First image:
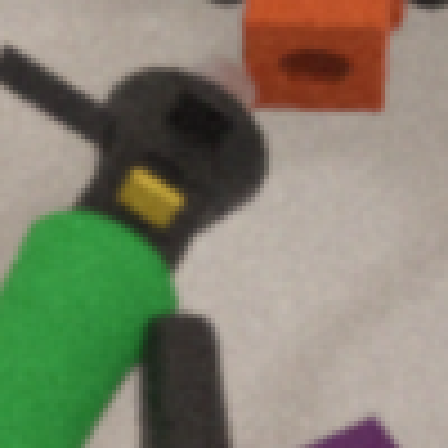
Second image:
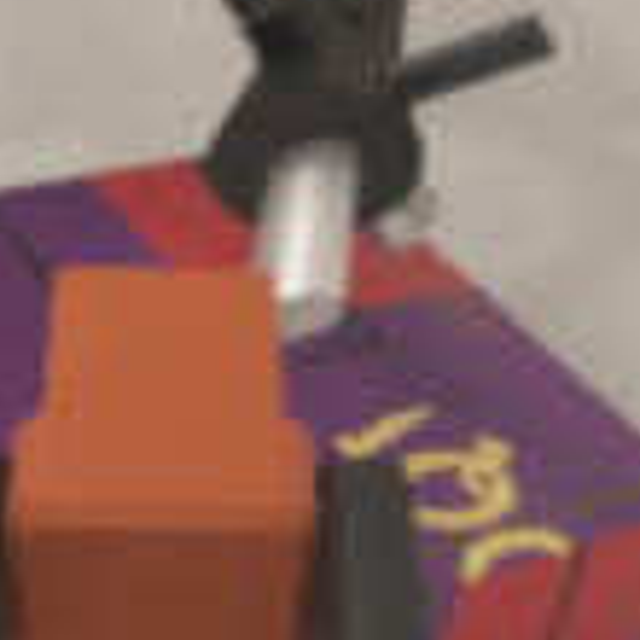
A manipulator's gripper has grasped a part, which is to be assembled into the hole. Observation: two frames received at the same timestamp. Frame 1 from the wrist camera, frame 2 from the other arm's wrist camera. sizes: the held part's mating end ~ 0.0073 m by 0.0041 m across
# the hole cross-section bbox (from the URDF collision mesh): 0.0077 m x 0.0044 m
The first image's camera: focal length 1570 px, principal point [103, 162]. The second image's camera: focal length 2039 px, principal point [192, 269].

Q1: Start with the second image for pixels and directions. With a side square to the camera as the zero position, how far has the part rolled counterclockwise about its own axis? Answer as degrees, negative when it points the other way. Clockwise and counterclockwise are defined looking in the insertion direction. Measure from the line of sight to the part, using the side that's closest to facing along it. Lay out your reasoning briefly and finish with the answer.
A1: Across its tip, its midline runs from [248, 330] to [340, 302]
Square to the camera, that would run from [241, 310] to [346, 323]
So it's rolled about 33° clockwise
=> -33

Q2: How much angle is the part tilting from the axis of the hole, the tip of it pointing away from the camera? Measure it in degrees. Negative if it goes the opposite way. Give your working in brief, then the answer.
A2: Tip at [294, 316]
30 mm back along its center line: [328, 43]
If it were straight, that would be at [278, 101]
The difference has a component of 60.7 px closer to the camera
At about 11.08 px/mm, that's 60.7 / 11.08 = 5.5 mm
Its tail end leans asin(5.5 / 30) = 11° that way, so its tip points farther from the camera
=> +11

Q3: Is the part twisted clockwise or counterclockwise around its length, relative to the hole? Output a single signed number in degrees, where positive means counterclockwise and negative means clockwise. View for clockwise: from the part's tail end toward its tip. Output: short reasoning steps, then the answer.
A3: Across its tip, its midline runs from [248, 330] to [340, 302]
Matched to the hole, that would run from [241, 311] to [346, 322]
So it's rolled about 31° clockwise
=> -31

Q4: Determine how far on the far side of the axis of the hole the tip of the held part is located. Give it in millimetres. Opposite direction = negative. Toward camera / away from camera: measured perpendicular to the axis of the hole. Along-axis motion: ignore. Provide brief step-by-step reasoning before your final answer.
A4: The second image: tip at [294, 316], hole at [165, 334]
The first image: tip at [225, 77], hole at [313, 68]
Let g be the gap along the axis, d the offset away from the second image's camera, and s the offset to the right in the second image
s ≈ 8.8 mm
In the second image it looks 1.4 mm out along the axis: 0.59 g - 0.81 d + 0.04 s = 1.4
In the first image it looks 1.9 mm out along the axis: 0.56 g + 0.82 d + 0.05 s = 1.9
Solving: g = 2.2 mm, d = 0.3 mm
=> +0.3

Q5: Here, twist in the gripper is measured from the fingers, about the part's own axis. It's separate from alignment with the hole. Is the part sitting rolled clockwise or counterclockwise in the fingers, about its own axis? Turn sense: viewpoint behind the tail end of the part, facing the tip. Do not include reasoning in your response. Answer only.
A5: clockwise

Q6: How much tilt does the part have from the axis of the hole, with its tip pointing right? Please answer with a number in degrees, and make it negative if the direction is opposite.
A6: -8

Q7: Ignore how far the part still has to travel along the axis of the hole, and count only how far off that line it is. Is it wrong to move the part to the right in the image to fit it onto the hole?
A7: Yes

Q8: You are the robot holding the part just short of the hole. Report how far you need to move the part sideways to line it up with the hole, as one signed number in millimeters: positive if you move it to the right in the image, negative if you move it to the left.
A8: -8.8 mm

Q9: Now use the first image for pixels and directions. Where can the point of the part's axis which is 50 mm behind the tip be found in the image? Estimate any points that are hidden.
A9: [61, 336]

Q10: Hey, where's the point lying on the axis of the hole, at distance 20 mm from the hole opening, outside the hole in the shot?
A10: [297, 190]

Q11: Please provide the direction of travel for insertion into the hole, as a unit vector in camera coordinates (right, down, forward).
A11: [0.18, -0.61, 0.77]

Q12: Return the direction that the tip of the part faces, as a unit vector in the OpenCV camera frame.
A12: [0.31, -0.44, 0.84]

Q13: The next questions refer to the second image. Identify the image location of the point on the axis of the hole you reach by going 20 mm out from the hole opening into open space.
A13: [167, 179]

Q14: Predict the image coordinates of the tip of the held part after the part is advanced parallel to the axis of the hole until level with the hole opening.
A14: [295, 335]

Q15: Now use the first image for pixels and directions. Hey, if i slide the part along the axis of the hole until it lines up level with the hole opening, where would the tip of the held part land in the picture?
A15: [227, 65]

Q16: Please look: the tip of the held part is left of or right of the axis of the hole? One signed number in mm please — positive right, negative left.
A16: -8.7
